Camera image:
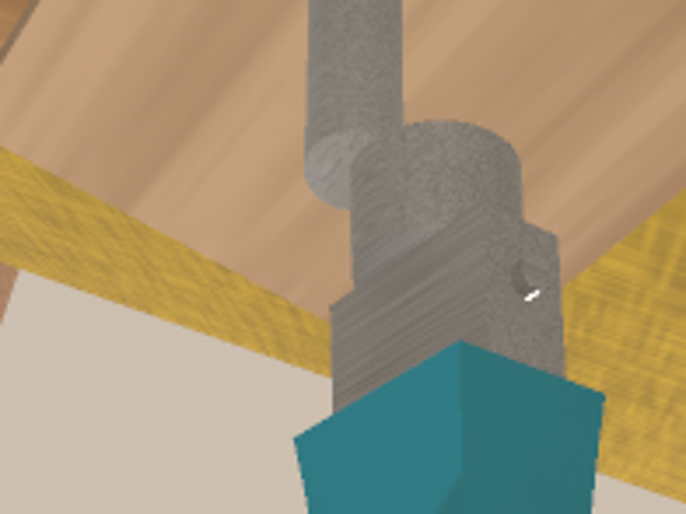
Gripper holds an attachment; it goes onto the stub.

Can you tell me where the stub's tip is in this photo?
(354, 186)

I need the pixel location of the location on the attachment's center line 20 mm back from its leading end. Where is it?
(443, 373)

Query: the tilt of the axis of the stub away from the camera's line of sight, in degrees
43

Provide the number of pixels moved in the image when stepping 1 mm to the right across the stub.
10.2

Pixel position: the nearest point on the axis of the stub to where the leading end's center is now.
(354, 223)

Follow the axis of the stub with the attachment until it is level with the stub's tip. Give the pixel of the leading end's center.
(433, 135)

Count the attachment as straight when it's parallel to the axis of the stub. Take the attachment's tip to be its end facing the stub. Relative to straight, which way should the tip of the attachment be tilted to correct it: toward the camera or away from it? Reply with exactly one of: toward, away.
away

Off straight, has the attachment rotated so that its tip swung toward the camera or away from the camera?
Toward the camera

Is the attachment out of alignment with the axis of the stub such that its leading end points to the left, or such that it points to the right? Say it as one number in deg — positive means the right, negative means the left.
-1

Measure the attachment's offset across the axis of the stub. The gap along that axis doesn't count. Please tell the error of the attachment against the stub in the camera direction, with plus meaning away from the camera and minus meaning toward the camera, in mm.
-6.0 mm

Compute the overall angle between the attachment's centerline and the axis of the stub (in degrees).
15
